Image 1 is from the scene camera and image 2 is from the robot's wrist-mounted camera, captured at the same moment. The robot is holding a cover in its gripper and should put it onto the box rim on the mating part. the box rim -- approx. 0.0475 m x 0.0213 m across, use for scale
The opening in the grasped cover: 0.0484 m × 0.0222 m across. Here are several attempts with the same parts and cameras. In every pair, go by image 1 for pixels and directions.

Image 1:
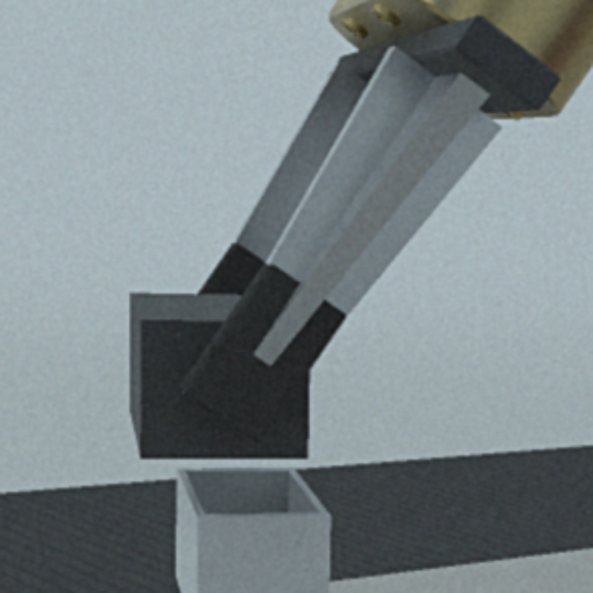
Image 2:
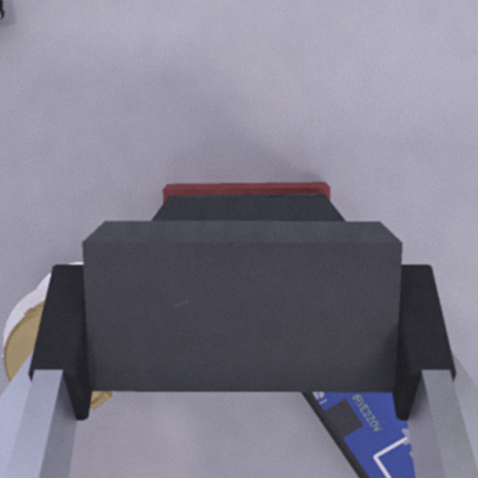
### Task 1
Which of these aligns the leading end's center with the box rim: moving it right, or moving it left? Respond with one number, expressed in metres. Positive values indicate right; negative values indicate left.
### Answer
0.006
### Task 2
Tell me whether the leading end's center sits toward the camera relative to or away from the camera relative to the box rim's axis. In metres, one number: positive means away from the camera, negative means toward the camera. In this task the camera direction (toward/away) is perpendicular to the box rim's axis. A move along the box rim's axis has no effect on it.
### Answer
-0.002
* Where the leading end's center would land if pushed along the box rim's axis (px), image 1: (212, 492)
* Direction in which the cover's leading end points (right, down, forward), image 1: [-0.04, 0.98, 0.17]

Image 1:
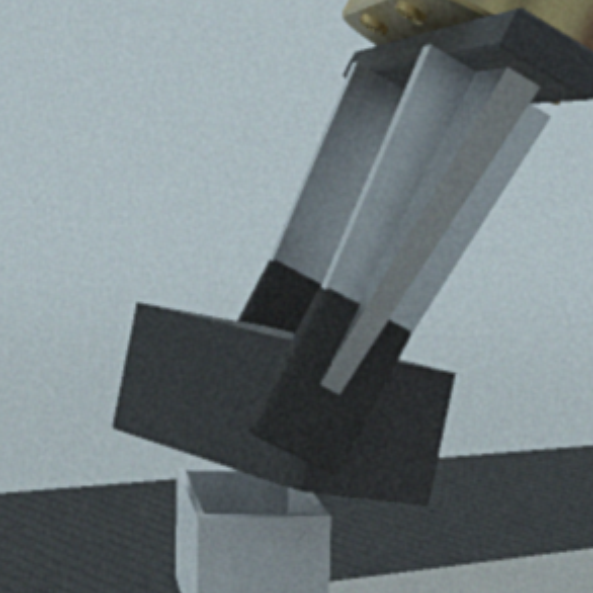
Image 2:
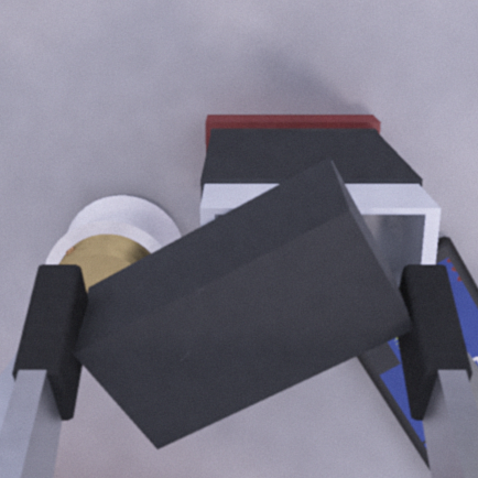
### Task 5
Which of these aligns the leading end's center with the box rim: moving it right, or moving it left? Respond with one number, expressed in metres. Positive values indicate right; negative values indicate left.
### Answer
-0.003
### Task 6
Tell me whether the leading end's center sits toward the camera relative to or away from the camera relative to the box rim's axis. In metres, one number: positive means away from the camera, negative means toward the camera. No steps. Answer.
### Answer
-0.016
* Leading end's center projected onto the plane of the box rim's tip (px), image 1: (265, 507)
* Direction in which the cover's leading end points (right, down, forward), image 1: [-0.21, 0.98, 0.07]
